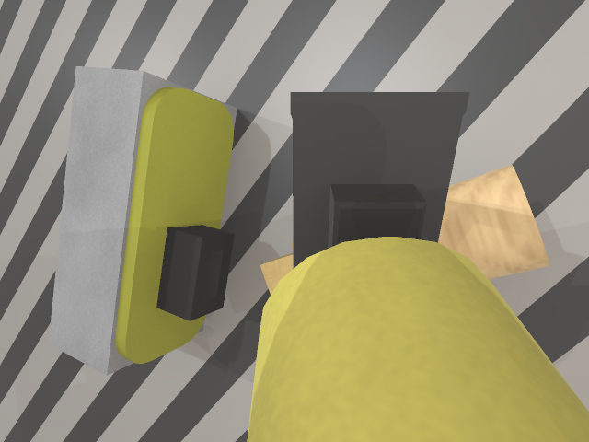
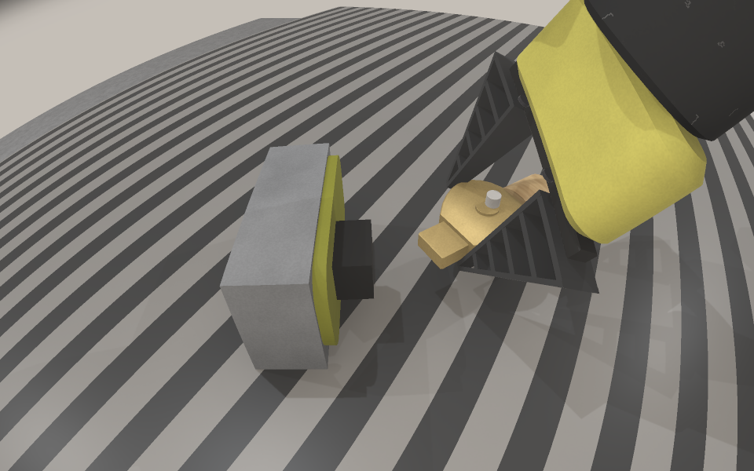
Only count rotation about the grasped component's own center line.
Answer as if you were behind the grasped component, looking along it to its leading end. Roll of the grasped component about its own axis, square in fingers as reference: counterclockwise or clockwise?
Clockwise

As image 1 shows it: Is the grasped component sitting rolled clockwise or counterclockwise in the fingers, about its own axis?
Clockwise

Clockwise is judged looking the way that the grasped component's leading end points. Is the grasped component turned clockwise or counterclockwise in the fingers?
Clockwise
